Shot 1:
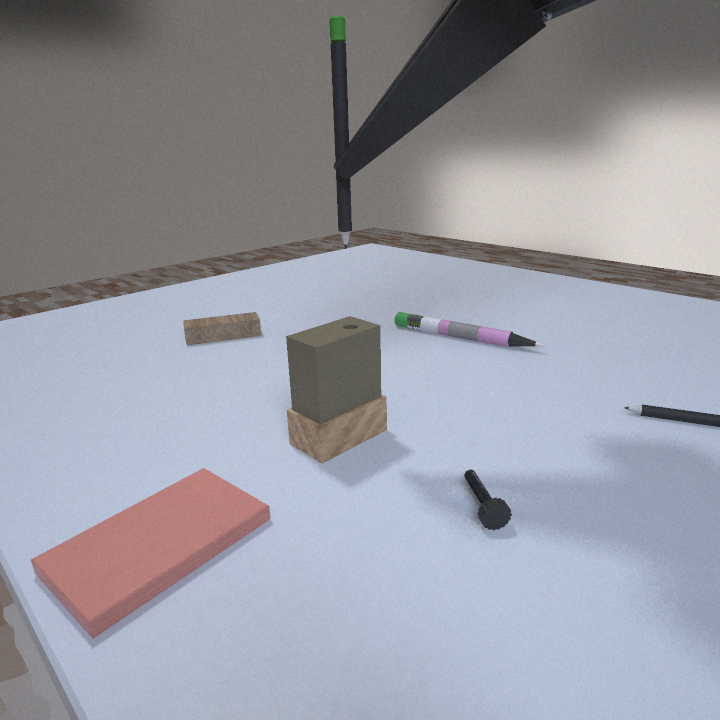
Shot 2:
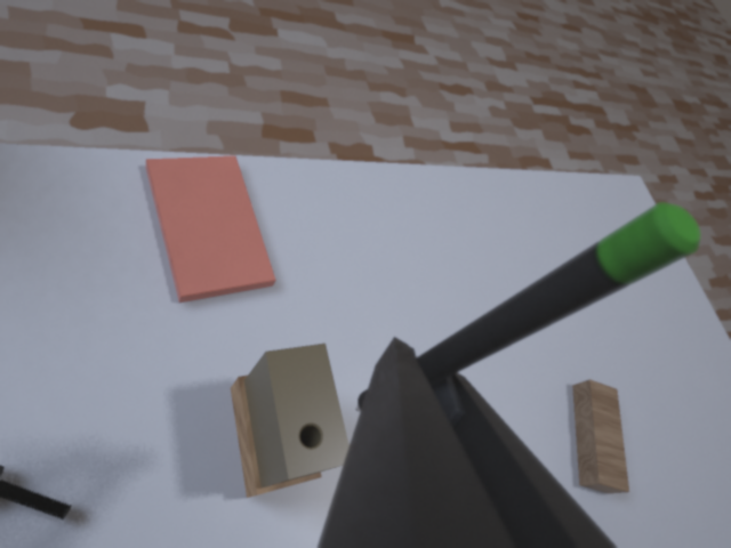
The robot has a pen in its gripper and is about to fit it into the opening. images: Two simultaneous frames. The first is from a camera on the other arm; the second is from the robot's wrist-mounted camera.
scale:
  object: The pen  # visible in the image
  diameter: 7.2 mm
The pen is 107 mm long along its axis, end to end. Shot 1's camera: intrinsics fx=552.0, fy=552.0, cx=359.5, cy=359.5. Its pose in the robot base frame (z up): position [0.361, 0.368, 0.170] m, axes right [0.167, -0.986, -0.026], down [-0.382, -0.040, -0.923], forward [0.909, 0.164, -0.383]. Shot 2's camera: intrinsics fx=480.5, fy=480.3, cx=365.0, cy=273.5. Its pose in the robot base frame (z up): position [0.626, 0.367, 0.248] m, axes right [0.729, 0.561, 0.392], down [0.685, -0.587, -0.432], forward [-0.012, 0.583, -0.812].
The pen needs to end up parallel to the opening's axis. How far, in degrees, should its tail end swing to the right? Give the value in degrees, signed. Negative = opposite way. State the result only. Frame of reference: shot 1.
0

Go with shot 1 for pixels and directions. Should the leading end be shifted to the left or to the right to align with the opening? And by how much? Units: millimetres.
right, 1 mm

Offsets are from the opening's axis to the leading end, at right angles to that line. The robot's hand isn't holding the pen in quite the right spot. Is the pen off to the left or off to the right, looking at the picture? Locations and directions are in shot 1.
It's off to the left.

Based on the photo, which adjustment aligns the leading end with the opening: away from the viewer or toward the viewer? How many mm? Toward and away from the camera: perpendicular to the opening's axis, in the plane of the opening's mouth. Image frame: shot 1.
0 mm
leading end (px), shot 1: [345, 248]
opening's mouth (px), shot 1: [350, 326]
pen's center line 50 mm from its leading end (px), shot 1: [342, 148]
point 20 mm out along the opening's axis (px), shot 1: [349, 292]
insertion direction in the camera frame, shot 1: [0.03, 0.92, 0.38]
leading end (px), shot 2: [356, 409]
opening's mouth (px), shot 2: [311, 436]
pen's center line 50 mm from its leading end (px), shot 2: [442, 361]
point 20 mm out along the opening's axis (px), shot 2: [328, 426]
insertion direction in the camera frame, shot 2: [-0.39, 0.43, 0.81]
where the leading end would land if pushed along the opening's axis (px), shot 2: [312, 433]
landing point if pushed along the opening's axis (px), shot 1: [348, 326]

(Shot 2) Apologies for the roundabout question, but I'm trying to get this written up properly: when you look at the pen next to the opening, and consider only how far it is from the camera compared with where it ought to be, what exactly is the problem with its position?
It's too far from the camera

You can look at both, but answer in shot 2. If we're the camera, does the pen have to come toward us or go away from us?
toward us
